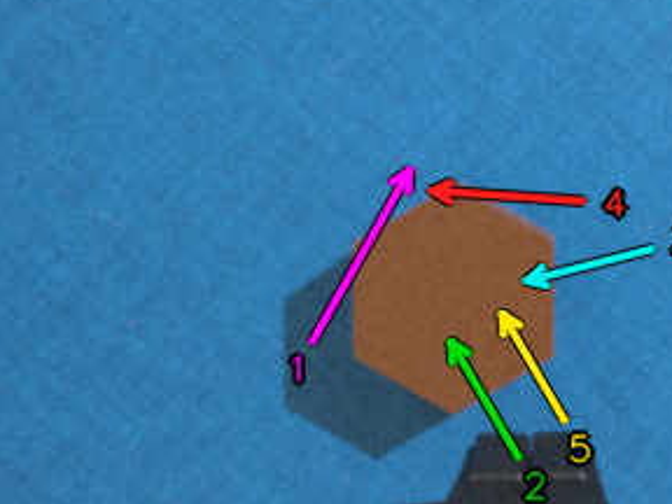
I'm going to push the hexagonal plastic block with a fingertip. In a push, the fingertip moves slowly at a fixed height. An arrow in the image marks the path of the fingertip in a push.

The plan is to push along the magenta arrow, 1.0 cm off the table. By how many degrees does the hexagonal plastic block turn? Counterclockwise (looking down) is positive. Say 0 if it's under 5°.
-25
